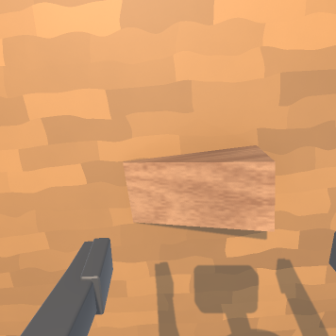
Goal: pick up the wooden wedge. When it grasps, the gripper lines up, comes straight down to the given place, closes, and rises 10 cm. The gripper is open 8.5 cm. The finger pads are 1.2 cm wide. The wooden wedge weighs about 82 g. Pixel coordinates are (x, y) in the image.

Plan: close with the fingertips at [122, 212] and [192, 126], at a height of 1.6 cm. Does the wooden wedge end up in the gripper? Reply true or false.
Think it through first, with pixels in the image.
Way in: clear.
The fingers overlap it by 0.3 cm from their tips.
They meet a corner or a slope.
That's too steep for friction to hold.
Answer: false
